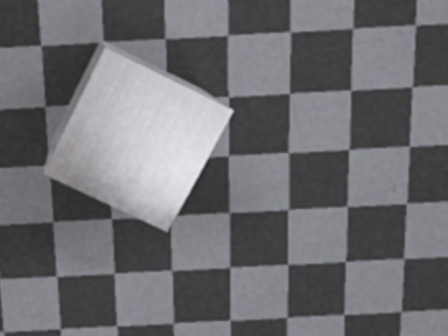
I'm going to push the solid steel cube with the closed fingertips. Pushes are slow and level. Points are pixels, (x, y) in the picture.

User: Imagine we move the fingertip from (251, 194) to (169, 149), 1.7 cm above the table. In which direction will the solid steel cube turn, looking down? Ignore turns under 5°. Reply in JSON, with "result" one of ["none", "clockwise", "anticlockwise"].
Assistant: {"result": "none"}

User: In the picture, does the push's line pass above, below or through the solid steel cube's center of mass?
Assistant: Through it

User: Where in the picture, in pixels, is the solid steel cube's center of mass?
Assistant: (130, 126)

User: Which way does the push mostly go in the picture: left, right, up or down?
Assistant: left
